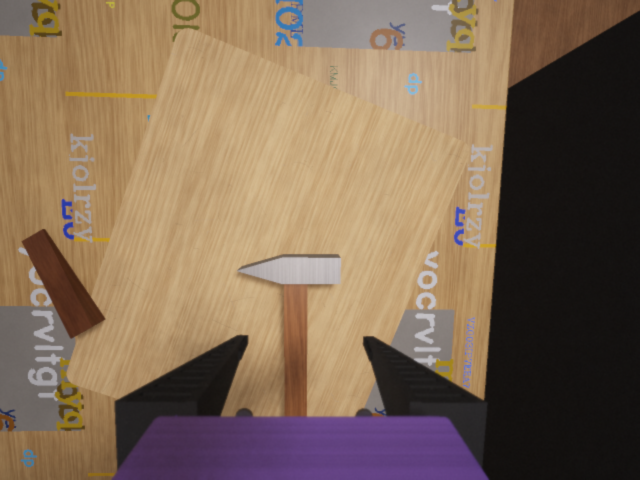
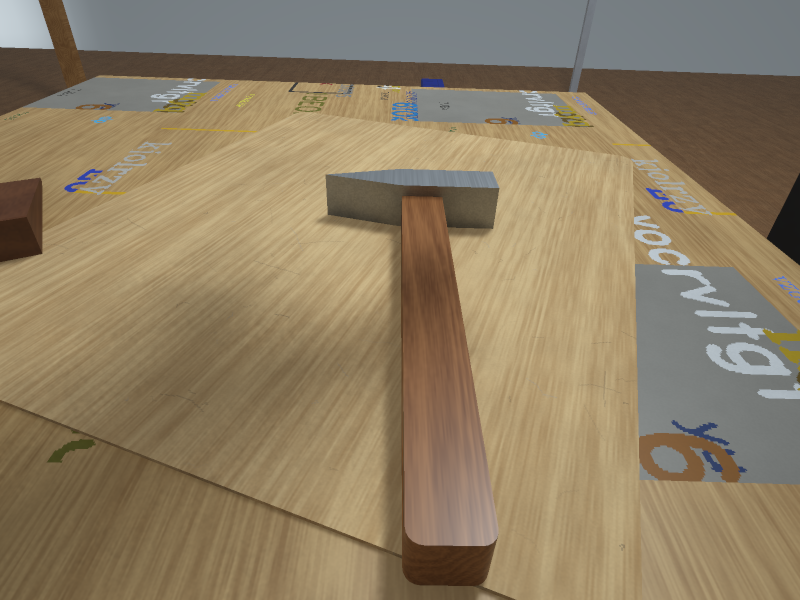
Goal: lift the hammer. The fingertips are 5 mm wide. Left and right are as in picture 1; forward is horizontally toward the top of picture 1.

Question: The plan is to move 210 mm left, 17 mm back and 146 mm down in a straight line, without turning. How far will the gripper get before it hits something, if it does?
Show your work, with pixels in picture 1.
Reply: Path of the gripper's tip: [306, 339] to [90, 298]
Height above the table: 152 mm to 6 mm
After 241 mm, a finger hits the wedge at [63, 301].
Answer: About 241 mm
